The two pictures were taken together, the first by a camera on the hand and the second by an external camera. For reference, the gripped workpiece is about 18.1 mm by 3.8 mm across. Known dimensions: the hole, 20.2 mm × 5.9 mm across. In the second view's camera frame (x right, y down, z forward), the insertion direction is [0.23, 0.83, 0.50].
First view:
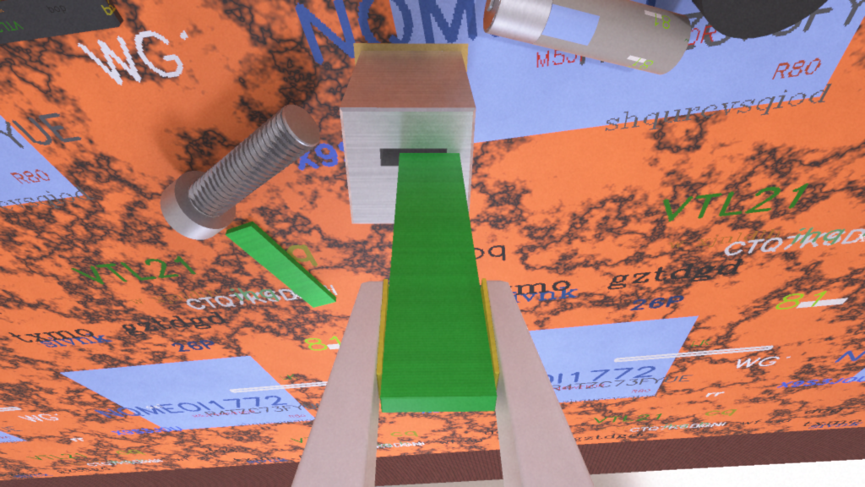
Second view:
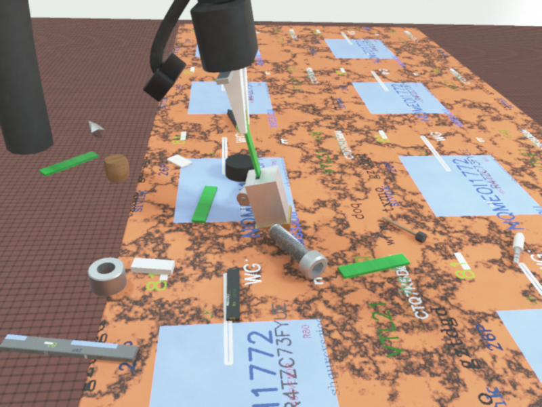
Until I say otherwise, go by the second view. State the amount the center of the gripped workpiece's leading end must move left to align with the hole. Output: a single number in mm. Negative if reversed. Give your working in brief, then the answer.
Tip at [258, 173], hole at [258, 175]
Gap along the axis ≈ 0.1 mm
Pushed straight in, it lands at [258, 173]
Its miss has a component of 1.2 px right
Scale that way ≈ 0.79 px/mm
Offset = 1.2 / 0.79 = 1.5 mm
Answer: 1.5
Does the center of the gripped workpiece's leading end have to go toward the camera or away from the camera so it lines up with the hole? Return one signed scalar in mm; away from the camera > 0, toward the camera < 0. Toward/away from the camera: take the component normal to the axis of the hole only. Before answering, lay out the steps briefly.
The second view: tip at [258, 173], hole at [258, 175]
The first view: tip at [429, 158], hole at [413, 157]
Let g be the gap along the axis, d the offset away from the second view's camera, and s the offset to the right in the second view
s ≈ 1.5 mm
In the second view it looks 2.3 mm out along the axis: 0.89 g + 0.46 d = 2.3
In the first view it looks 4.9 mm across the axis (right is positive): 0.96 d + 0.27 s = 4.9
Solving: g = 0.2 mm, d = 4.7 mm
Answer: -4.7
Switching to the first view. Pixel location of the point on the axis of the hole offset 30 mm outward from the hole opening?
[412, 209]
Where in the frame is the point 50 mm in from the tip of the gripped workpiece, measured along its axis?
[433, 259]
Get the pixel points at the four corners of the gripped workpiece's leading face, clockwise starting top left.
[399, 152], [459, 152], [459, 164], [399, 164]
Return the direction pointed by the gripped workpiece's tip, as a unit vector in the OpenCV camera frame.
[-0.02, -0.59, 0.81]
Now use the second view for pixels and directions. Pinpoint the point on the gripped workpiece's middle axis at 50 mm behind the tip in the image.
[248, 138]
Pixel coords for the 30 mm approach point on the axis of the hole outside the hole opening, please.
[252, 154]
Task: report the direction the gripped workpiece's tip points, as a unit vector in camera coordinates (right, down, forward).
[0.23, 0.83, 0.50]
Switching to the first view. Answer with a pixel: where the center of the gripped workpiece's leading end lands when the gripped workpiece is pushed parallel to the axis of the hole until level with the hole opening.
[429, 158]
